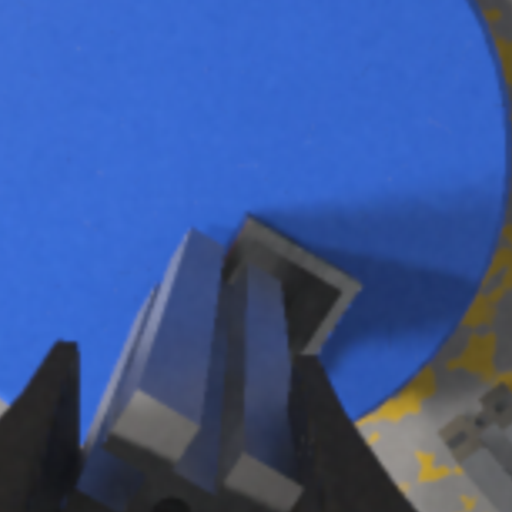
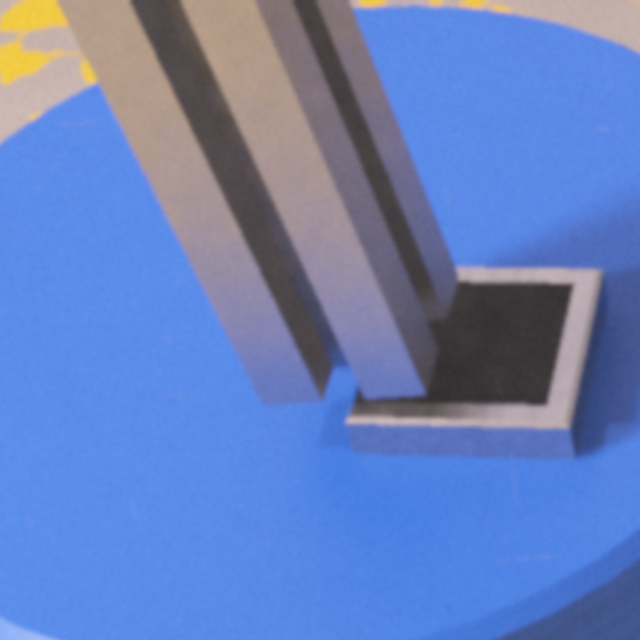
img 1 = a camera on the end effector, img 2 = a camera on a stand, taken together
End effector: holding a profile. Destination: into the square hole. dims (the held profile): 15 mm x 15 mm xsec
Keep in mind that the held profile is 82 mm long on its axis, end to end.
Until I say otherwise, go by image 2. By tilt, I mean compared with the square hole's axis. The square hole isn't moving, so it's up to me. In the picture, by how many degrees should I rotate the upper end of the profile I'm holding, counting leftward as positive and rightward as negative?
-6°
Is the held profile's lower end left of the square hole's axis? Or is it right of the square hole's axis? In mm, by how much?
Left, 9.7 mm
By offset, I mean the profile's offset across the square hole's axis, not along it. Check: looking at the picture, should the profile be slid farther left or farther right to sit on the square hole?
Farther right
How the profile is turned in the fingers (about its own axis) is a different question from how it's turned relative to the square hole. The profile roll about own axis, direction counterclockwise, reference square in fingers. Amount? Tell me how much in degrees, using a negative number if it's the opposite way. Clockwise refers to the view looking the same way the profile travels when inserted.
-28
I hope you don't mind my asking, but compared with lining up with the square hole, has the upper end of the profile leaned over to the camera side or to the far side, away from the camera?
Far side
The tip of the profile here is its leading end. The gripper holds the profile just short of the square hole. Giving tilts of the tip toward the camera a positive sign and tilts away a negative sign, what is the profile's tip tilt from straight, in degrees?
+3°
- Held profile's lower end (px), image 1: [208, 297]
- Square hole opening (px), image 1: [270, 309]
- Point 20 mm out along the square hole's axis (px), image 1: [288, 353]
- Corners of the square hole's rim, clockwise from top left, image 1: [254, 239], [343, 291], [286, 377], [198, 327]
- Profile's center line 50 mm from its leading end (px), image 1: [191, 397]
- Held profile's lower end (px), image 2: [362, 339]
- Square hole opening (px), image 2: [476, 341]
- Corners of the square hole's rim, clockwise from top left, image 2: [409, 280], [574, 282], [547, 406], [374, 402]
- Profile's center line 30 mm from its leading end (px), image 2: [238, 64]
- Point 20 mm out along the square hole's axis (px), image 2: [435, 167]
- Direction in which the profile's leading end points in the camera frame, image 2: [0.20, 0.64, 0.74]
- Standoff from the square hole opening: 2.4 mm
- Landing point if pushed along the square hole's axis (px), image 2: [368, 359]
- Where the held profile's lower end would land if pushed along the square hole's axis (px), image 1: [207, 293]
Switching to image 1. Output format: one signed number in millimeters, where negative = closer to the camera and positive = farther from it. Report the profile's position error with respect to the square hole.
-5.4
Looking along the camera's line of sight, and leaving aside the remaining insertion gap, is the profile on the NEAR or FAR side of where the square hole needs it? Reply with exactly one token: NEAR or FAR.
NEAR
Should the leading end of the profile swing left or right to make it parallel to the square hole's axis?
Left
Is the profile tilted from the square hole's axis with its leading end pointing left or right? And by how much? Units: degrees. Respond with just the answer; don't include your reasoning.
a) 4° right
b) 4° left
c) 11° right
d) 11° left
a
